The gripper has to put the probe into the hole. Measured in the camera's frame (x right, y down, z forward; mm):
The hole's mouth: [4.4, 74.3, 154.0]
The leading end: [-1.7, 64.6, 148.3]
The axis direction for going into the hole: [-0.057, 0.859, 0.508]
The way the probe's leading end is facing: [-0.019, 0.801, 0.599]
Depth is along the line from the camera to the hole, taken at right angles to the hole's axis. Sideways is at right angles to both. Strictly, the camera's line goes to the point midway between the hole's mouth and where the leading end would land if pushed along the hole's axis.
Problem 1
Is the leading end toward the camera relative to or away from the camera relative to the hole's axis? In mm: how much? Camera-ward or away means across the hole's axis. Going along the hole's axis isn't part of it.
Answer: toward, 1 mm
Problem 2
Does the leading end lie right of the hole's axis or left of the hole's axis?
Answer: left
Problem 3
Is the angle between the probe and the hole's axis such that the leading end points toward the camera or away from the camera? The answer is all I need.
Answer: away
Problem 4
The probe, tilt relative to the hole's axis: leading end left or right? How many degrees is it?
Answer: right, 2°
